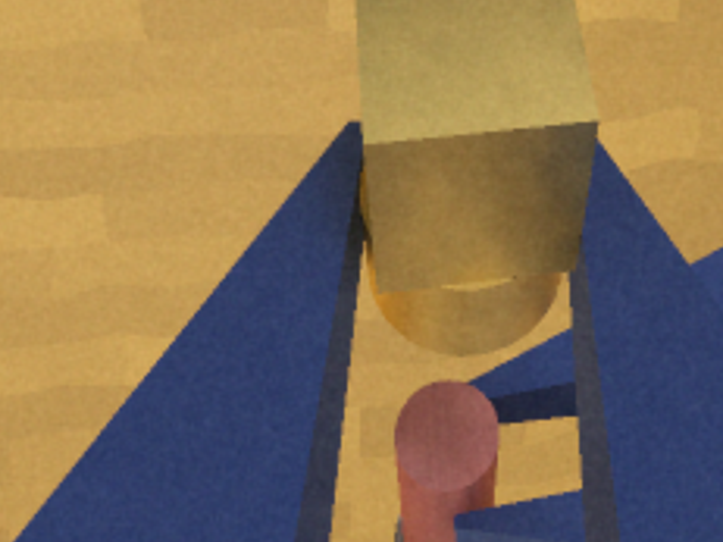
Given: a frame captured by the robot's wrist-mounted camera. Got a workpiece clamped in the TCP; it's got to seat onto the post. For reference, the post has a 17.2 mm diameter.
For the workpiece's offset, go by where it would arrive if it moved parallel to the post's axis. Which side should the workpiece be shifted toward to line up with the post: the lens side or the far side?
the lens side
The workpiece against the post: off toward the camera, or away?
away
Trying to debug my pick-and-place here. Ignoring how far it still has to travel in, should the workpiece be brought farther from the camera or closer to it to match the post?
Closer
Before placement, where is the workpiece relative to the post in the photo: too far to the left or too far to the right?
It's too far to the right.
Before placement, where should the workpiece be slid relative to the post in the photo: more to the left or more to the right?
It should be slid more to the left.
